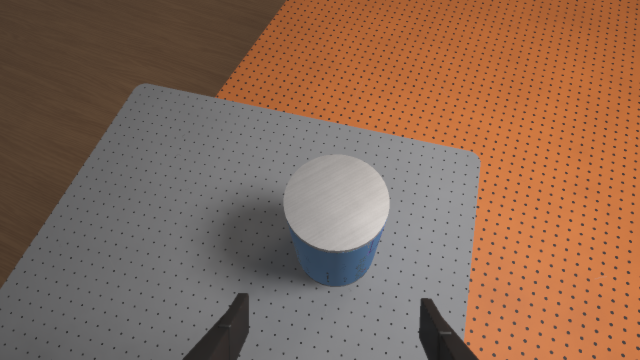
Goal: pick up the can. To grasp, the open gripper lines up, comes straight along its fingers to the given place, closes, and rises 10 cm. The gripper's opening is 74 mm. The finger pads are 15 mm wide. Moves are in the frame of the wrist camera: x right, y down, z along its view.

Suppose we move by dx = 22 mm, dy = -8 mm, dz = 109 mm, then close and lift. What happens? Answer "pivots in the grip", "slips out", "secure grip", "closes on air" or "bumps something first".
bumps something first
